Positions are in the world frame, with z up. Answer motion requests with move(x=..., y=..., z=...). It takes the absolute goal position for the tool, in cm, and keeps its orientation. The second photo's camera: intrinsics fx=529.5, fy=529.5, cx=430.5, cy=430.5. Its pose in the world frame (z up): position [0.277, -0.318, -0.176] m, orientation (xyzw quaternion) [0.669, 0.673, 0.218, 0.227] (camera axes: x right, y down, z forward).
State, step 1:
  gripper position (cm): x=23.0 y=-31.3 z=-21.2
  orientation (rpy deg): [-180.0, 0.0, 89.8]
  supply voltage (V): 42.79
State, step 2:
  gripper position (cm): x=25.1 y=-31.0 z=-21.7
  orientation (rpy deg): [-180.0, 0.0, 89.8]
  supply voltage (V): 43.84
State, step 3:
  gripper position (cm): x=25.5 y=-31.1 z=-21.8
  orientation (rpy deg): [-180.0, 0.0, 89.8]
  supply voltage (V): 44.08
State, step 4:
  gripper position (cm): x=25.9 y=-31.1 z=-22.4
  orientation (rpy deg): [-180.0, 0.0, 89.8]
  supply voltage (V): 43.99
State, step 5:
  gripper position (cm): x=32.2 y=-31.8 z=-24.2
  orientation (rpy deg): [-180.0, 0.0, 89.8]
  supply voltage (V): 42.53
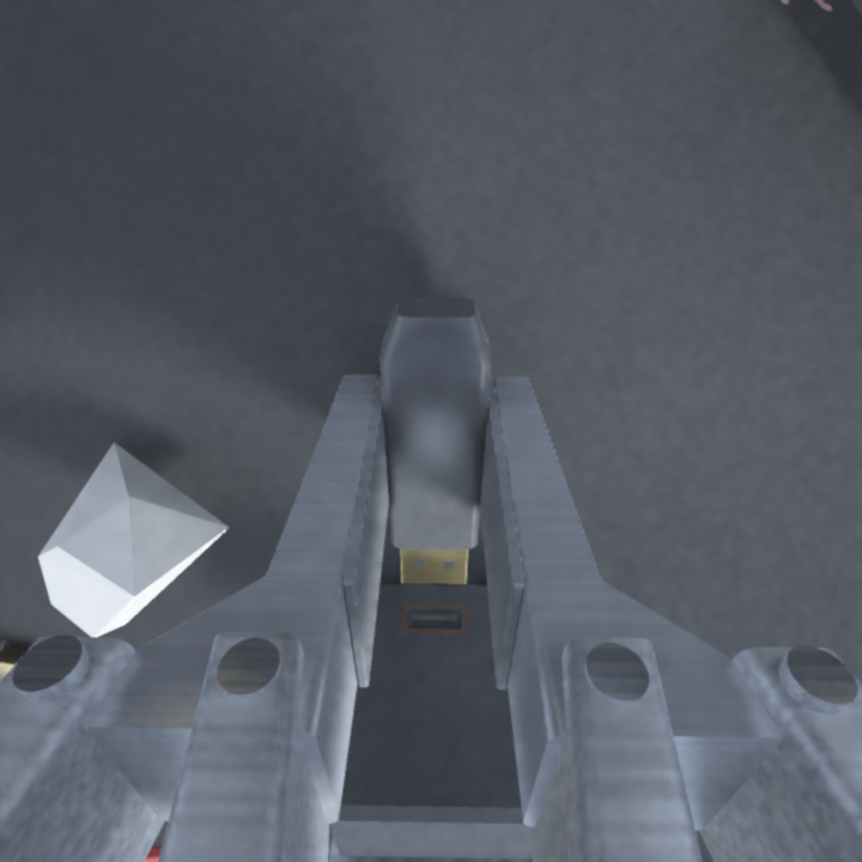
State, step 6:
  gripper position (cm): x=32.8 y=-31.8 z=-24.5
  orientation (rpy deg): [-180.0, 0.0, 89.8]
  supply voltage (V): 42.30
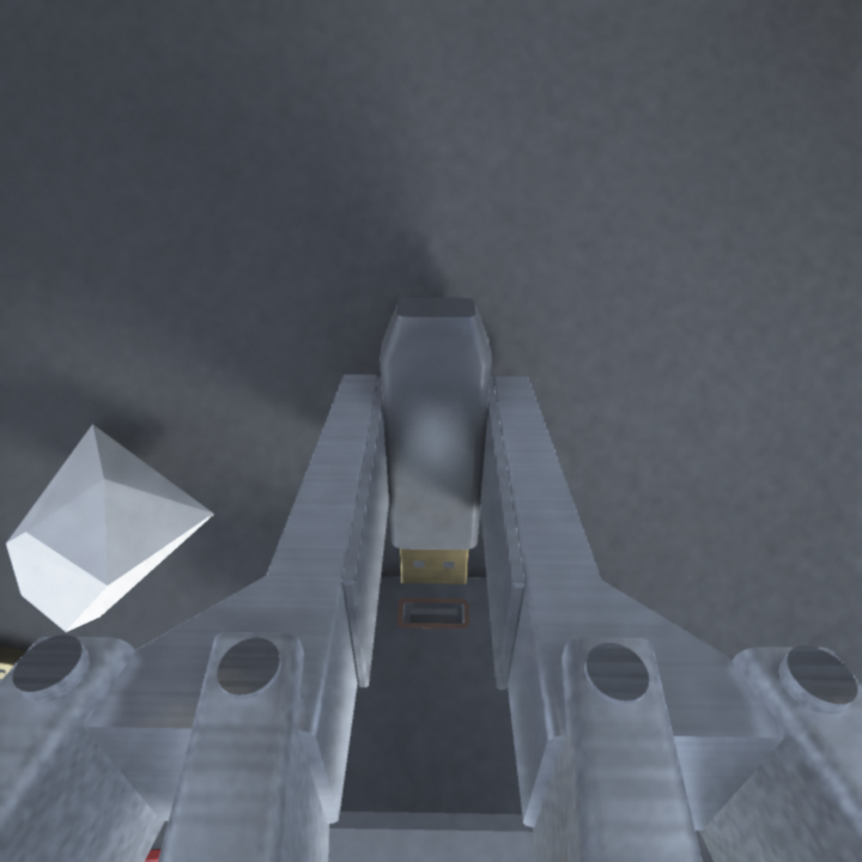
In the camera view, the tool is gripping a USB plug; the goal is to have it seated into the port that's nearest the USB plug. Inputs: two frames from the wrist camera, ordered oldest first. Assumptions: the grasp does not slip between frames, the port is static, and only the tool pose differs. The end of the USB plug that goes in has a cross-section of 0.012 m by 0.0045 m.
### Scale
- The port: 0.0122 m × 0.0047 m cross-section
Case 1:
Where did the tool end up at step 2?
x=25.1 y=-31.0 z=-21.7

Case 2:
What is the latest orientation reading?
[-180.0, 0.0, 89.8]

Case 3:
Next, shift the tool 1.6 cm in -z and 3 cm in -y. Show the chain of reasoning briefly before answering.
Now at x=32.8 y=-31.8 z=-24.5
Move by x=0.0 y=-3.0 z=-1.6
x: 32.8 + 0.0 = 32.8
y: -31.8 - 3.0 = -34.8
z: -24.5 - 1.6 = -26.1
So: move(x=32.8, y=-34.8, z=-26.1)

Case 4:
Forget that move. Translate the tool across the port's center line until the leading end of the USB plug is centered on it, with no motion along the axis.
move(x=32.8, y=-31.8, z=-24.5)
